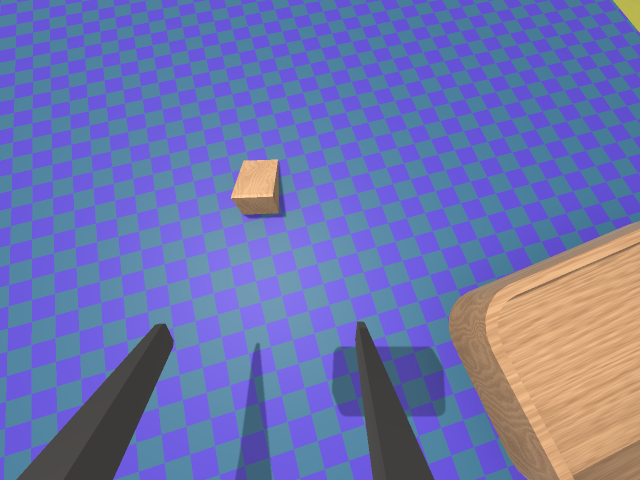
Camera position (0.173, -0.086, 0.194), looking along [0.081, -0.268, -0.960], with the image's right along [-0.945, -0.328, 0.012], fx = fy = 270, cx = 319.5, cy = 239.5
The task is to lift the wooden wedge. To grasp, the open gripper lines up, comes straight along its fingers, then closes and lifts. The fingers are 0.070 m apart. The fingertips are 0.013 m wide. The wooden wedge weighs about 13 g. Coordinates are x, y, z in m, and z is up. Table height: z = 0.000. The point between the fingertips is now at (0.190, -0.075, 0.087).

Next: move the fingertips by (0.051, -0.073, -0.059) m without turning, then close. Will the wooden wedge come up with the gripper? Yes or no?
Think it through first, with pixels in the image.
Open fingertips: (199, 193) and (304, 192)
Their height above the table: 0.028 m
Way in: clear.
The fingers overlap it by 0.004 m from their tips.
Width at the pads: 0.027 m
Once gripped, the pads press on it head-on.
Weight: about 13 g
Center of mass: (258, 188)
The pads can hold that.
Answer: Yes

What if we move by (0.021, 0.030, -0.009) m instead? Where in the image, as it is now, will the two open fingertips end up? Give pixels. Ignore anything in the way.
(96, 389) and (278, 386)

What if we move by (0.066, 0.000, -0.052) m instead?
(113, 288) and (234, 287)

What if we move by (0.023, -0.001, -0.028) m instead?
(156, 310) and (302, 309)

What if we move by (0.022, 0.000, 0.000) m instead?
(118, 312) and (302, 310)
